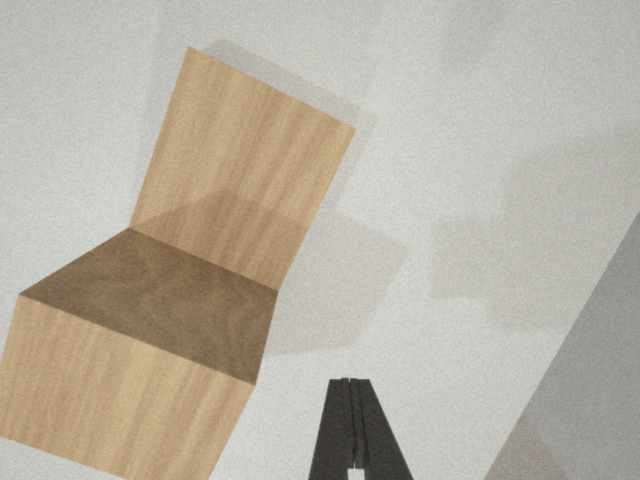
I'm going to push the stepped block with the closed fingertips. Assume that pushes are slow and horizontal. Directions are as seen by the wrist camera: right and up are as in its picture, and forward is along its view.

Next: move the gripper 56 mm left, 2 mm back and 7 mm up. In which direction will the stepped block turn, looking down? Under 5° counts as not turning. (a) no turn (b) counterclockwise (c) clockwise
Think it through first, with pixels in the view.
The push goes from (348, 390) to (154, 368).
In the view, it goes mostly left.
The center of mass is at (182, 300). Projected to the push's height, it's at (153, 341).
The push's line passes below the center of mass.
Pushing left, below the center of mass, turns it clockwise.
Answer: c
